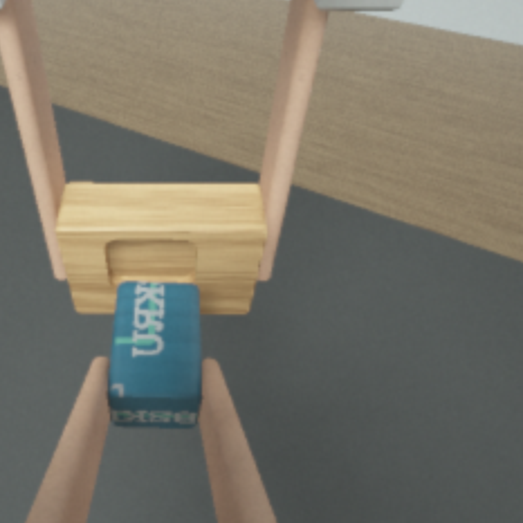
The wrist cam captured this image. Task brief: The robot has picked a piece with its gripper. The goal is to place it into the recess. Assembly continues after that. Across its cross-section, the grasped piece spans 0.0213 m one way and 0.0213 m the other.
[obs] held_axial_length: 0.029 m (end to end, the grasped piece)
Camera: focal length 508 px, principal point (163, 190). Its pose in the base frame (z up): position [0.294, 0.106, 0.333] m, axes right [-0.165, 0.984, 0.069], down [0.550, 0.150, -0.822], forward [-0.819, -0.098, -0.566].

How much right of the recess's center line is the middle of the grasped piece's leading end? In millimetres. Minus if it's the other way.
+2.0
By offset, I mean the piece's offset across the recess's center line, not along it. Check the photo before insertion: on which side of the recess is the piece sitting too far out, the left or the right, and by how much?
The right, 2.0 mm
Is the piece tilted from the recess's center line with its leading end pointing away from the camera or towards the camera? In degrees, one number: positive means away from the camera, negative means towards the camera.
+0.4
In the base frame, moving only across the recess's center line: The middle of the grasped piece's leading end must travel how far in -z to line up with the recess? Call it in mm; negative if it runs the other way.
-4.2
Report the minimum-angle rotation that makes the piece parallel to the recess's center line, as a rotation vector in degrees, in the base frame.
[0, 0, 1]
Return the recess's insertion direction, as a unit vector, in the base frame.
[-0.96, -0.17, 0.23]
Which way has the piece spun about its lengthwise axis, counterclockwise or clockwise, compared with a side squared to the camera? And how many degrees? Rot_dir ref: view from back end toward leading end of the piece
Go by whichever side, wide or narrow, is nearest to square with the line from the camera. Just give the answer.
0.3° counterclockwise
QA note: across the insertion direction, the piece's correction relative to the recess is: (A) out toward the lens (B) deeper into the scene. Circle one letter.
A
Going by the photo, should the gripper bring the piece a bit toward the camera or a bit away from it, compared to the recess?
A bit toward the camera, 4.4 mm.
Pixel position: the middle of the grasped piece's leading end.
(157, 301)
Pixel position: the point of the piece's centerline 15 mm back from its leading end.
(156, 354)
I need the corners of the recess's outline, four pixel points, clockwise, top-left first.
(102, 239), (198, 239), (194, 290), (110, 289)
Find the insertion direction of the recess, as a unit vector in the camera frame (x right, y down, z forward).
[0.01, -0.74, 0.67]
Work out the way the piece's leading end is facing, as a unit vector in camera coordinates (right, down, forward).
[0.02, -0.73, 0.68]
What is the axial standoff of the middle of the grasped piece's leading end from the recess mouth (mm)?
8.4
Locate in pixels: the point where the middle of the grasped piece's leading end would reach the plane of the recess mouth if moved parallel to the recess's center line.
(158, 275)
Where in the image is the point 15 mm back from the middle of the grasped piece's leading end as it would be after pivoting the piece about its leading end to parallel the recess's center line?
(156, 354)
